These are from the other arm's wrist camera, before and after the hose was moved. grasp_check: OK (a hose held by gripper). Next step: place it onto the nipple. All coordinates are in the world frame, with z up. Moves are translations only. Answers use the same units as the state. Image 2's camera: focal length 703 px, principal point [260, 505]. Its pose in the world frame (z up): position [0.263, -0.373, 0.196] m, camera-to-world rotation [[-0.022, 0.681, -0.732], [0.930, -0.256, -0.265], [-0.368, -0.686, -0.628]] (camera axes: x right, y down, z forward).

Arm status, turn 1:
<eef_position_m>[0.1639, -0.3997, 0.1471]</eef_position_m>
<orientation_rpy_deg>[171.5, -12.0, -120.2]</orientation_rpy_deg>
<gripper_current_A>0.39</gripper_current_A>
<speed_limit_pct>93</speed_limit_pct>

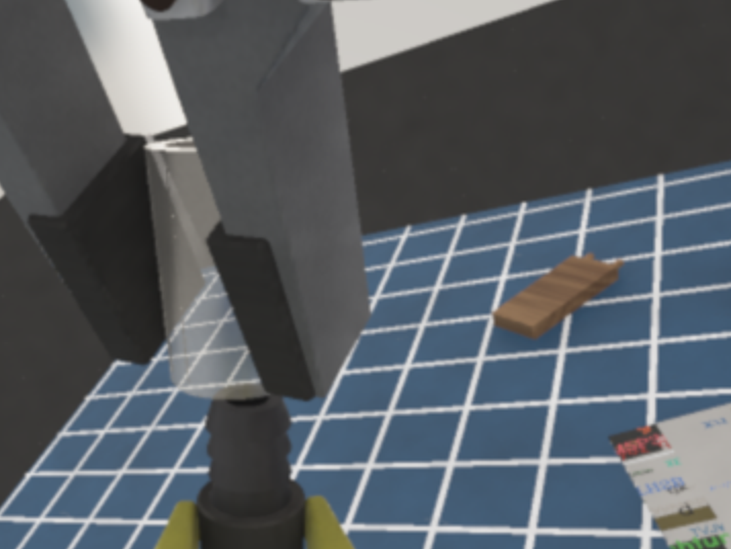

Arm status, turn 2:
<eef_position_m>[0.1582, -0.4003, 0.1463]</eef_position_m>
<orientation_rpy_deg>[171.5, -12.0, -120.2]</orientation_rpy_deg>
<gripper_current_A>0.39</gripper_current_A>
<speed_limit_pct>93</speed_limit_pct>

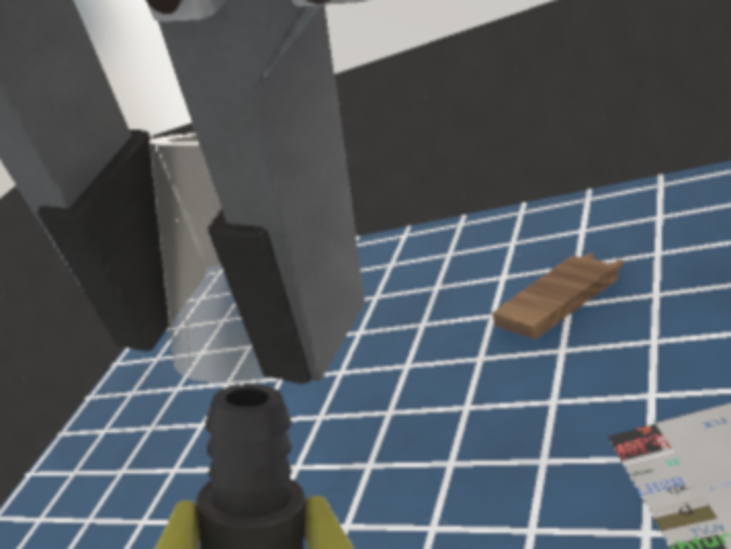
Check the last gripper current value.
0.39 A

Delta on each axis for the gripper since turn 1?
[-0.0057, -0.0006, -0.0008]
